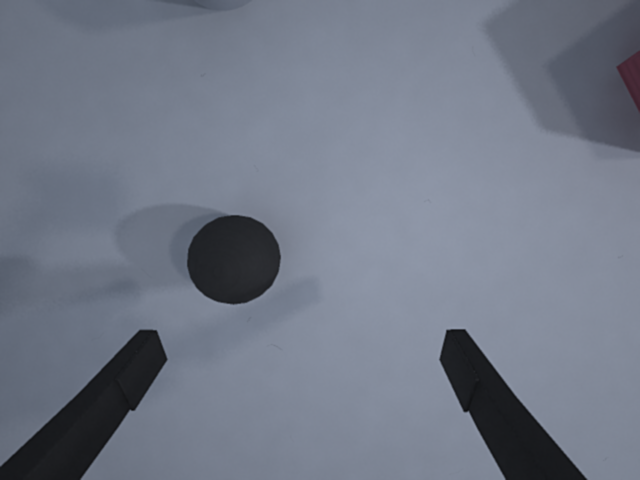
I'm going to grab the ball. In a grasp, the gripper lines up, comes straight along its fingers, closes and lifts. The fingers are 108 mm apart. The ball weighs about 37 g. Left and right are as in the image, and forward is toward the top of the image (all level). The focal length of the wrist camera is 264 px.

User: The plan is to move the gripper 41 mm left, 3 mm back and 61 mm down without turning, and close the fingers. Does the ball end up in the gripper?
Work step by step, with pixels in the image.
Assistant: Open fingertips: [157, 292] and [331, 291]
Their height above the table: 13 mm
Way in: clear.
The fingers overlap it by 21 mm from their tips.
They only catch its edge, so the first finger pushes it aside.
Answer: No.

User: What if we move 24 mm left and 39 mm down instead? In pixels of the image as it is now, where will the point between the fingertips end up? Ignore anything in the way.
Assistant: [261, 302]

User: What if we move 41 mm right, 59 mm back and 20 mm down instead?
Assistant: [388, 430]

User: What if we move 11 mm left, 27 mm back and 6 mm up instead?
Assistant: [272, 418]

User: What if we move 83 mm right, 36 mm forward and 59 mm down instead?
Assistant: [453, 231]

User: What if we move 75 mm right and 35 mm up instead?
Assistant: [589, 427]

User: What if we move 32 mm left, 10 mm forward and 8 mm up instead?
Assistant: [208, 331]

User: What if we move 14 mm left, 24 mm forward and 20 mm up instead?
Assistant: [247, 309]

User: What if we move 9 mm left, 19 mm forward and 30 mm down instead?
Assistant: [287, 273]
